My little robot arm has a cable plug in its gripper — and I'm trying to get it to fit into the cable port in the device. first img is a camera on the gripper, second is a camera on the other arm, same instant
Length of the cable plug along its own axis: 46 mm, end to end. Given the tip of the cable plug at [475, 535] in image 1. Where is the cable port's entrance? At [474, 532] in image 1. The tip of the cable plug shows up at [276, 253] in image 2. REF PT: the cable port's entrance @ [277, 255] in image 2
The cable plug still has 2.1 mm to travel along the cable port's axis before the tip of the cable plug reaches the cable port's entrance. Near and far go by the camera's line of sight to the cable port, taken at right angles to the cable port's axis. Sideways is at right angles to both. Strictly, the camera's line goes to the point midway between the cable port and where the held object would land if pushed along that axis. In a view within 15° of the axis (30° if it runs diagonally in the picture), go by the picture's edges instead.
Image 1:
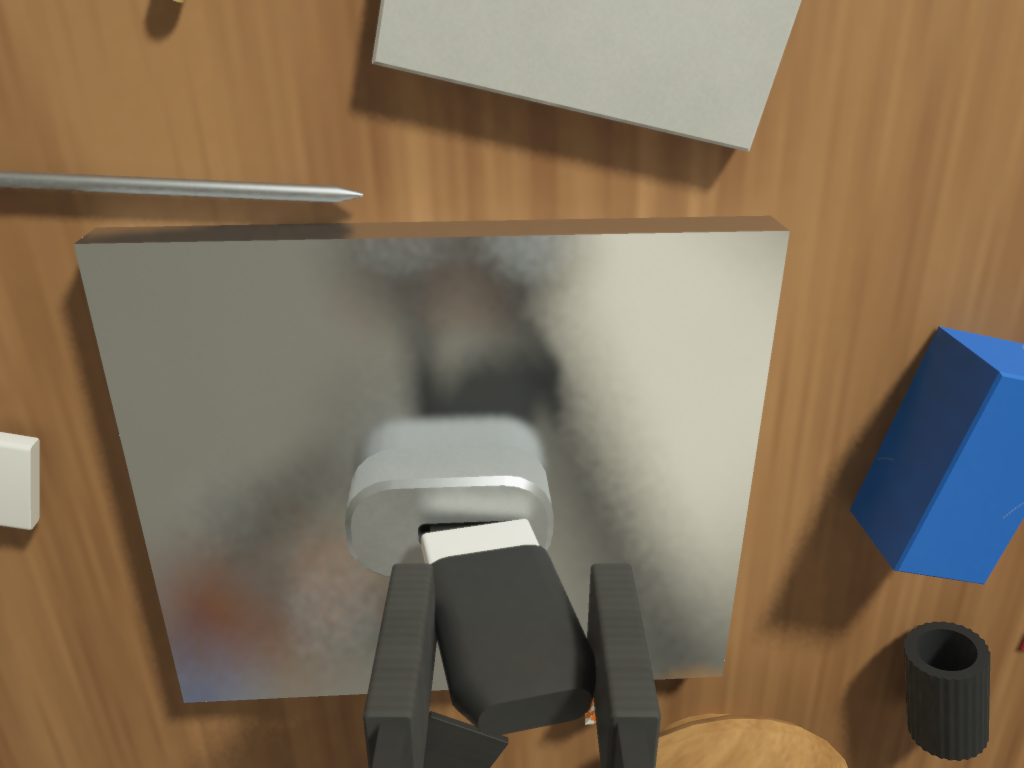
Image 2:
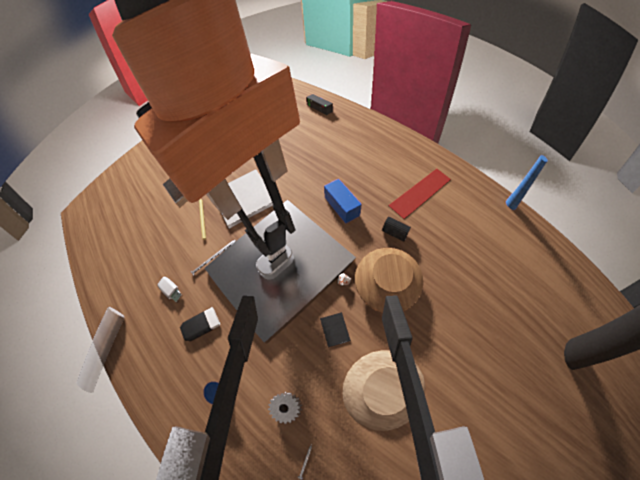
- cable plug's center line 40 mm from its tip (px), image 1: [525, 681]
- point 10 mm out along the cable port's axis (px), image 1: [475, 564]
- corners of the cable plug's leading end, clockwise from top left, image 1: [420, 533], [528, 517], [528, 537], [421, 553]
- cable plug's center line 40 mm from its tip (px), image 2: [274, 230]
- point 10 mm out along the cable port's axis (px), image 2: [275, 251]
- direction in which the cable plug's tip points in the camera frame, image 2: [-0.07, 0.60, 0.80]
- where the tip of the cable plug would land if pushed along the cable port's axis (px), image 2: [277, 254]
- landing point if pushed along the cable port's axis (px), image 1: [475, 529]
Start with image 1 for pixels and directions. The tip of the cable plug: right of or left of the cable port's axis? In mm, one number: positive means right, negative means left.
0
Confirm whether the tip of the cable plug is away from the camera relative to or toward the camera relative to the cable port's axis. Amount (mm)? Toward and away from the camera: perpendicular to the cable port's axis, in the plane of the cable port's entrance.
toward, 1 mm
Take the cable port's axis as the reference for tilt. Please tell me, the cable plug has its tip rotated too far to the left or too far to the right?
Too far to the left.
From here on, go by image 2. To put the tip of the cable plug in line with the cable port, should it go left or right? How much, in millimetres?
0 mm
